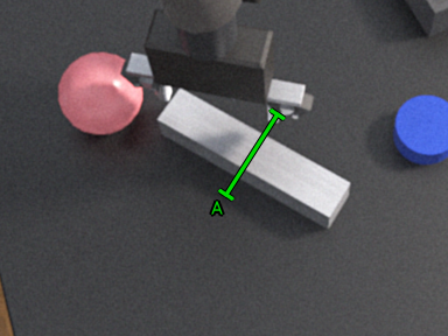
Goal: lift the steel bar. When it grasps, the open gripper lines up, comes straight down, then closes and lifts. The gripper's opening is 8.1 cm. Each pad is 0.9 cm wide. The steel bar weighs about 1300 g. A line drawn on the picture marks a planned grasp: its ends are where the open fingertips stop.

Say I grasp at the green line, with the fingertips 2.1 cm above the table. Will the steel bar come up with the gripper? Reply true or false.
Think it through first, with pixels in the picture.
Open fingertips: (226, 194) and (277, 114)
Way in: clear.
The fingers overlap it by 0.9 cm from their tips.
Width at the pads: 3.3 cm
Once gripped, the pads press on it head-on.
Weight: about 1300 g
Center of mass: (253, 157), 0.1 cm horizontally from the middle of where it's gripped
The pads can hold that.
Answer: true
